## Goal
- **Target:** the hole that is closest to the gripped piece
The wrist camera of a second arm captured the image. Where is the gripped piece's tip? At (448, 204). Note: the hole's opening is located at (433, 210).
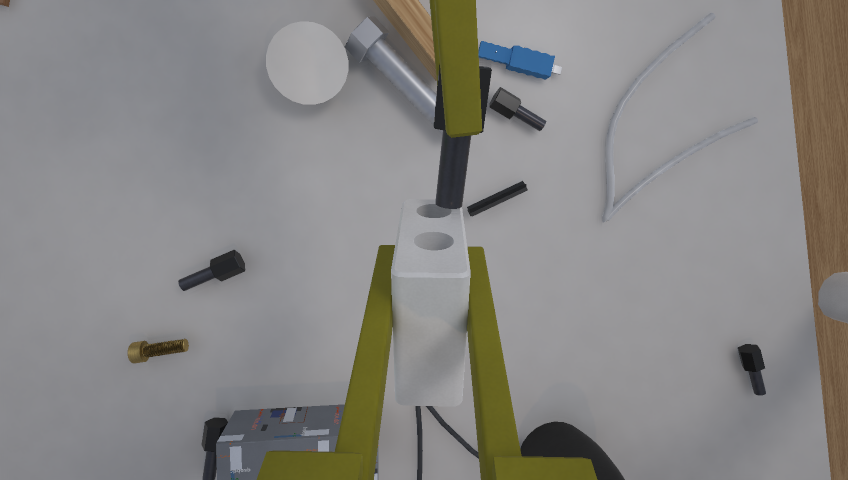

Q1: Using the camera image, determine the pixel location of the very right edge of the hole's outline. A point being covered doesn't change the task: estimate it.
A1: (451, 211)

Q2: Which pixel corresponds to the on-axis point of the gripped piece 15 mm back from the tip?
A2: (453, 161)

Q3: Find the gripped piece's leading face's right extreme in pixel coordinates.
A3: (462, 205)

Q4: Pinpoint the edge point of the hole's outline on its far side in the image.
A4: (434, 203)

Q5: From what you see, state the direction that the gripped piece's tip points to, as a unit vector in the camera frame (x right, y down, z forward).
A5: [-0.09, 0.92, 0.39]

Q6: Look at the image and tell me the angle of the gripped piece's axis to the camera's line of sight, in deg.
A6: 72

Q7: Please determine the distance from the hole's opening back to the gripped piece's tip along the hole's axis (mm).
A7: 1.7

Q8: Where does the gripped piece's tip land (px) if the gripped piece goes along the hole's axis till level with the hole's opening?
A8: (448, 208)

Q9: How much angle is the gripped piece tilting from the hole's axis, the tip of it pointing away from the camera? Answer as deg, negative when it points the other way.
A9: -5

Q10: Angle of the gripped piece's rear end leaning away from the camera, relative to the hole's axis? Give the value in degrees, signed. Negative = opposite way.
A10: 5

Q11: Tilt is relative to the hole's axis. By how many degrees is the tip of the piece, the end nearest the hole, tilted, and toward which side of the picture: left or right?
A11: 5° to the left

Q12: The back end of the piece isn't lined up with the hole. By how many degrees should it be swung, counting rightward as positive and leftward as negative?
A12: -5°

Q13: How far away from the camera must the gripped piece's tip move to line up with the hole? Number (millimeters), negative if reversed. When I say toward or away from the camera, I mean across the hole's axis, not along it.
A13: -2.0

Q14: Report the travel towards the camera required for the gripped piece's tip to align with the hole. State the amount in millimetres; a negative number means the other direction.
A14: 2.0
